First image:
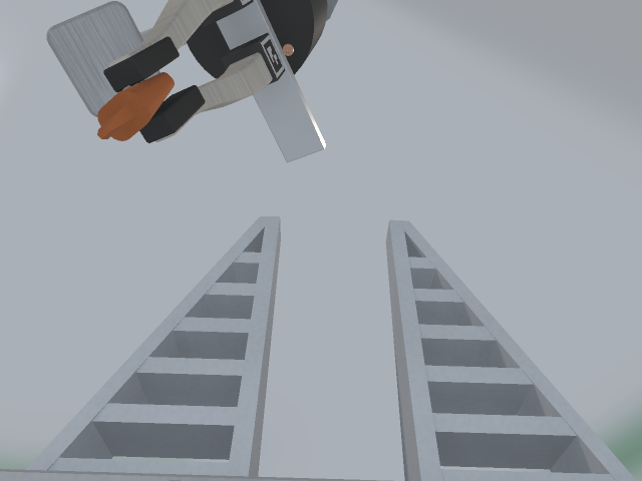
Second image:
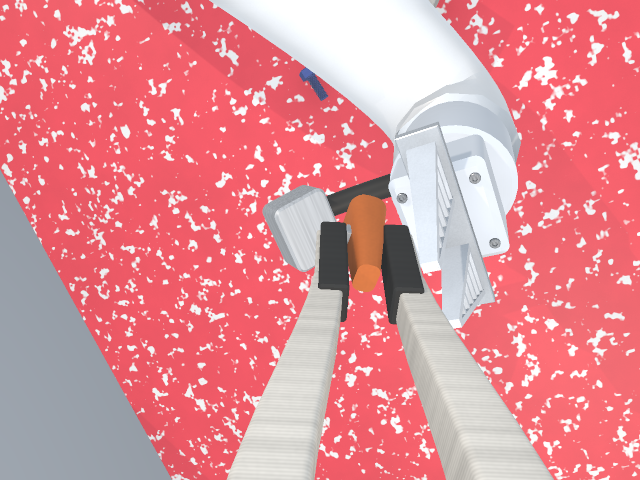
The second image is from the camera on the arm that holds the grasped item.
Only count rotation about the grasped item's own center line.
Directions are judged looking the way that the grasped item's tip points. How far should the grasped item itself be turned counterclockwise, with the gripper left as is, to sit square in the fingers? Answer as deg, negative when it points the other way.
+13

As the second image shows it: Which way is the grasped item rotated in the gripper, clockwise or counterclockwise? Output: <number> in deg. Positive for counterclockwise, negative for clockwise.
-13
